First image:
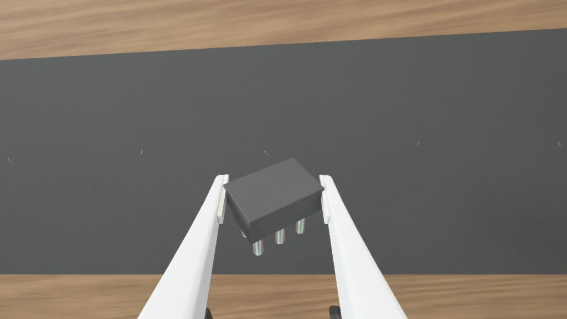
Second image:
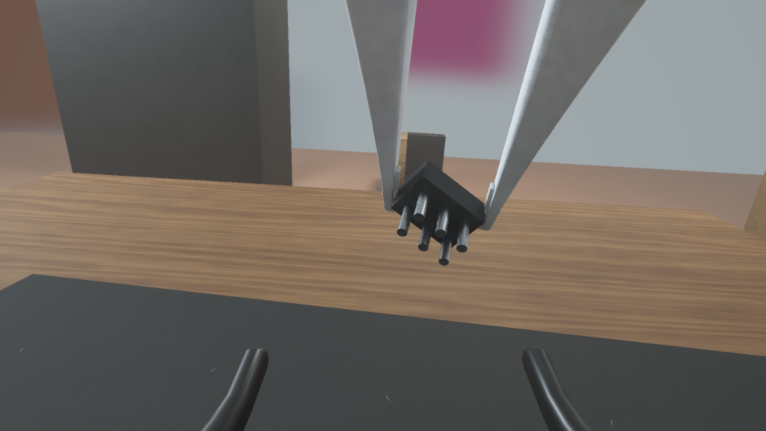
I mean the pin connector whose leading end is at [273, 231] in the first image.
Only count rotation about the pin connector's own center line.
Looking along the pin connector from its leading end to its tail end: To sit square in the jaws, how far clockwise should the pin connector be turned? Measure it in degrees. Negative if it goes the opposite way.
-31
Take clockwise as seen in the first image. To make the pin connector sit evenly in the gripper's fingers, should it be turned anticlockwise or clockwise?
Clockwise
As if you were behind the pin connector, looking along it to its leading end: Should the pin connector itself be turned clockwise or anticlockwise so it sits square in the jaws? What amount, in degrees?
31° clockwise
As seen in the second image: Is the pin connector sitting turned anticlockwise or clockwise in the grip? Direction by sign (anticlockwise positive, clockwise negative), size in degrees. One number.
-31
